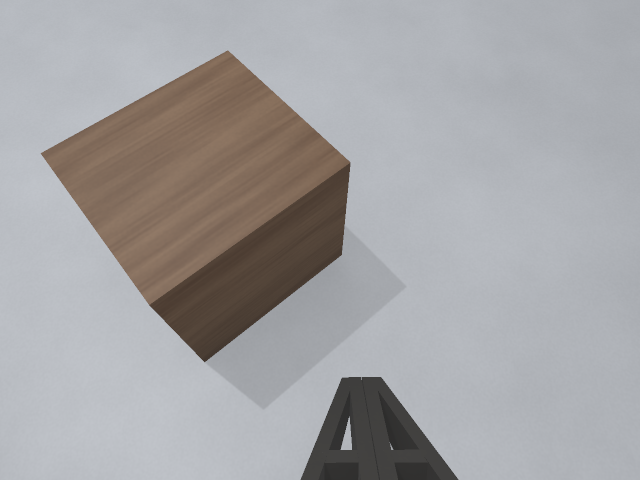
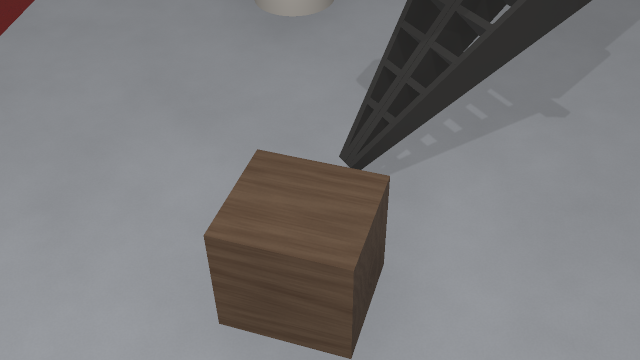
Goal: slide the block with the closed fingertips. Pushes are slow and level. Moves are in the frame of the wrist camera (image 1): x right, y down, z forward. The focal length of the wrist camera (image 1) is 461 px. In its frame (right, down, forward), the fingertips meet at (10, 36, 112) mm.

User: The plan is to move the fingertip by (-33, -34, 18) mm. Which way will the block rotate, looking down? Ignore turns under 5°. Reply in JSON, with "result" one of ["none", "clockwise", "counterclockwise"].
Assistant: {"result": "none"}

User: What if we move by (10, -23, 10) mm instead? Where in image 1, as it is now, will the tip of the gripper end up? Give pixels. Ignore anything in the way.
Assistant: (395, 287)

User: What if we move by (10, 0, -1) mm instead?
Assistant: (404, 388)

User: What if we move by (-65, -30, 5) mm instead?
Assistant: (102, 260)

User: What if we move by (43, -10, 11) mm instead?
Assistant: (518, 334)

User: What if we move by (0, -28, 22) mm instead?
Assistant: (354, 265)
